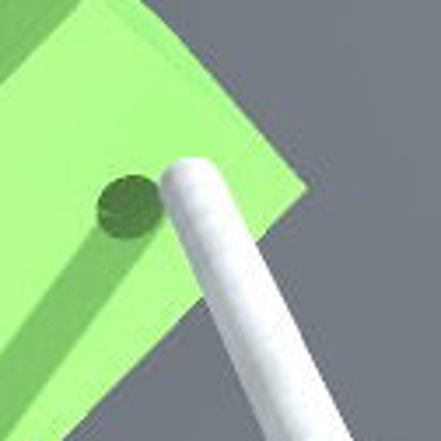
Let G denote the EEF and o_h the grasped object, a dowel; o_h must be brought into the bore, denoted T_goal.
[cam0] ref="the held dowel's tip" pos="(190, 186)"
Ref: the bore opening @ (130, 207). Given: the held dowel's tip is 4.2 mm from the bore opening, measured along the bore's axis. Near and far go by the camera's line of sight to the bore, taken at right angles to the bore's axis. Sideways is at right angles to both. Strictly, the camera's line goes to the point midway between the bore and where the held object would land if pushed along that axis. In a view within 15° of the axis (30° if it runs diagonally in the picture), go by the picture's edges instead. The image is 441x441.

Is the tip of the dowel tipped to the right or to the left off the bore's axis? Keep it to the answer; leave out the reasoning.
Right
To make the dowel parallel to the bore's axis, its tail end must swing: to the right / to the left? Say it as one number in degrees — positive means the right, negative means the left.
+6
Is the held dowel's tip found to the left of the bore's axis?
No
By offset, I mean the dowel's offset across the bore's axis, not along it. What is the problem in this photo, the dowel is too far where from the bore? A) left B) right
B
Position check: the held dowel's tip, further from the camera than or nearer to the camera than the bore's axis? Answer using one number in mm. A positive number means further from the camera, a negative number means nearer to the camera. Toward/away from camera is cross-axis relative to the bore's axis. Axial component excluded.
-1
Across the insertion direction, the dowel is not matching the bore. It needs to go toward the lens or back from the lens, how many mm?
Back from the lens, 1 mm.
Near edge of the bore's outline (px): (111, 182)
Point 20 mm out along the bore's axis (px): (224, 341)
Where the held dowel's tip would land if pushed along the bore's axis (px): (171, 161)
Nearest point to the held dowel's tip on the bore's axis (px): (148, 233)
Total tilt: 7°
